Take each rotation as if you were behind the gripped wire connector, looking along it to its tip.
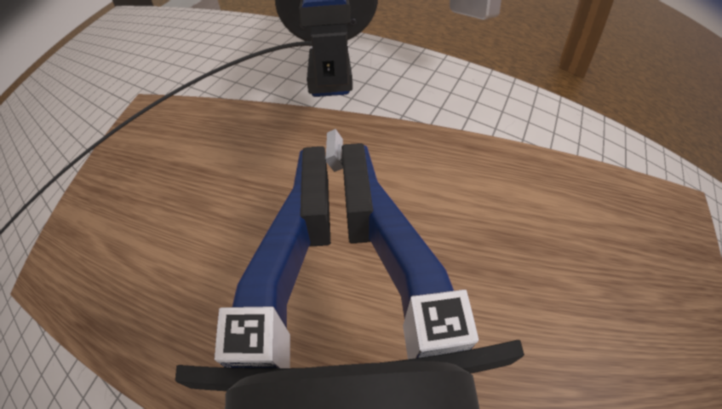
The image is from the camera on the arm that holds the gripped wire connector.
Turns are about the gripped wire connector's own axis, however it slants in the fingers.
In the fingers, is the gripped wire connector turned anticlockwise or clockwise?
anticlockwise
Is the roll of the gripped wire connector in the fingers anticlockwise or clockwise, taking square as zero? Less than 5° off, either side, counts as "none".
anticlockwise
